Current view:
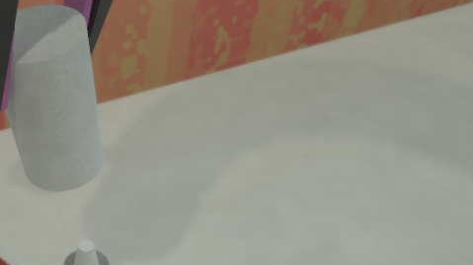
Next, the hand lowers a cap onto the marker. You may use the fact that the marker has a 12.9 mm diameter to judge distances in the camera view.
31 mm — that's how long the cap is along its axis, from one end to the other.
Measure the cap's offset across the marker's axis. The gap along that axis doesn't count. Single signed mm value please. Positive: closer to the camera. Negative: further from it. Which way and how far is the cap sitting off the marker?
-4.7
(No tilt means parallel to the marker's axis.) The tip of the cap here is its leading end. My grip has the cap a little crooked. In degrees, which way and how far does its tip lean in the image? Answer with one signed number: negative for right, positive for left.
-7°
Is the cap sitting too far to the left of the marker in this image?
Yes
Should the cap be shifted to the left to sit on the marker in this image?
No
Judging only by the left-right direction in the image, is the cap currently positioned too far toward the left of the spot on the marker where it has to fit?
Yes
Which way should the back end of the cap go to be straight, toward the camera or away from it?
Away from the camera, by 7°.
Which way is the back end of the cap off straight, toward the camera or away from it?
Toward the camera, by 7°.
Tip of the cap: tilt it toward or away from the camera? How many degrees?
Toward, 7°
